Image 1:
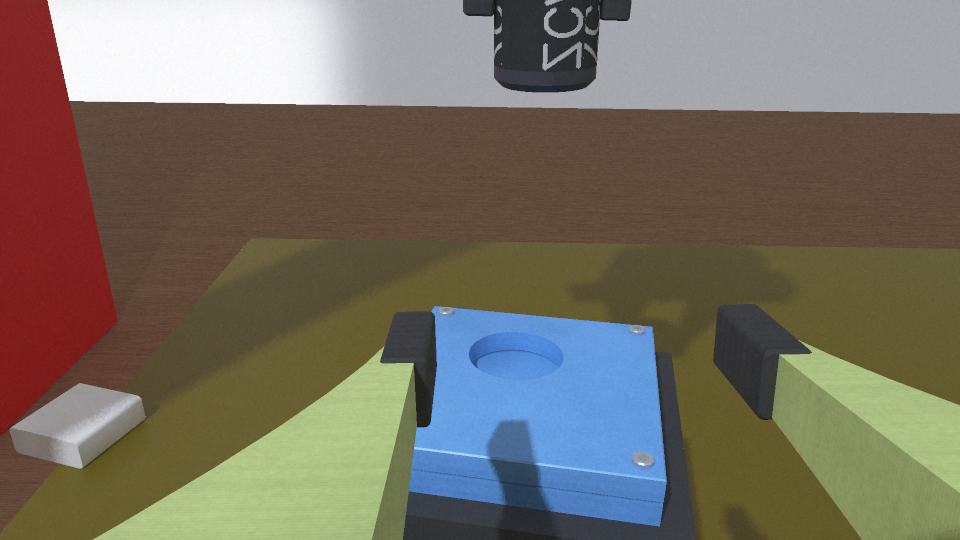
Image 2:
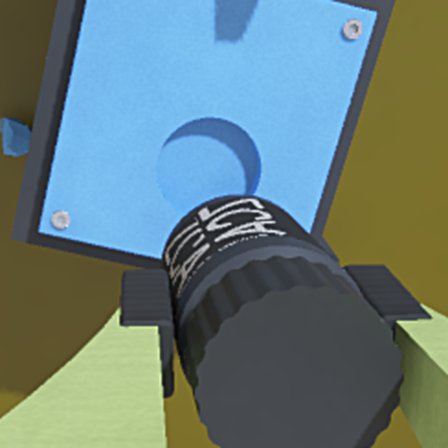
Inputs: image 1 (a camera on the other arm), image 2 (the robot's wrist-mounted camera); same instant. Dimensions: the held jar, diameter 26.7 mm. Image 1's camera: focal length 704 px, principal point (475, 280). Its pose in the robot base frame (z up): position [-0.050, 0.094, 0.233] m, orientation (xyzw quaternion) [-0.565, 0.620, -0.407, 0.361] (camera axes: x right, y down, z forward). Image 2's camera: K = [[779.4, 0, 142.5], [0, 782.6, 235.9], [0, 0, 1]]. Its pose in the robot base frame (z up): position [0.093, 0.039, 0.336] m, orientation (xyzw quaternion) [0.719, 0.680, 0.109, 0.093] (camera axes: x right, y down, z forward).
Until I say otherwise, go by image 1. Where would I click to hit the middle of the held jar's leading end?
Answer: (544, 84)

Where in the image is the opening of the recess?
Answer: (516, 354)

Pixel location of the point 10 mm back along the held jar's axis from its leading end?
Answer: (545, 45)

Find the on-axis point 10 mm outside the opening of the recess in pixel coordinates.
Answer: (517, 326)

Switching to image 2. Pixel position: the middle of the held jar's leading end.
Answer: (233, 264)

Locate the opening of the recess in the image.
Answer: (208, 170)

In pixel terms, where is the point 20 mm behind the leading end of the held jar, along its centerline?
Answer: (255, 304)

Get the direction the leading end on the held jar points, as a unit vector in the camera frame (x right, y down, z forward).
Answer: [-0.05, -0.27, 0.96]

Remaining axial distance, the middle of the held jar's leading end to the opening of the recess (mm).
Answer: 81.7 mm

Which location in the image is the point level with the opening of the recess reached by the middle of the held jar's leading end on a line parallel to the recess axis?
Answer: (192, 171)

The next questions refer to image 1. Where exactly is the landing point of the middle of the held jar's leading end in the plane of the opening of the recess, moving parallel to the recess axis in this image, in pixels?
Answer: (530, 353)

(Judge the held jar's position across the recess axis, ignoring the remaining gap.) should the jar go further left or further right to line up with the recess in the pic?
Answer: further left

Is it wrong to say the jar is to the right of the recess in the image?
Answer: No

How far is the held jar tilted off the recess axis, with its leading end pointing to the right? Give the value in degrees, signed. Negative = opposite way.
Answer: 1

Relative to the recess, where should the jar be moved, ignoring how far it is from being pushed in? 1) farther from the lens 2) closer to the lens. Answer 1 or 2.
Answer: 2

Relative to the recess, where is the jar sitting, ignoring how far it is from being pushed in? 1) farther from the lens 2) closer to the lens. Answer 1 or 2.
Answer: 1
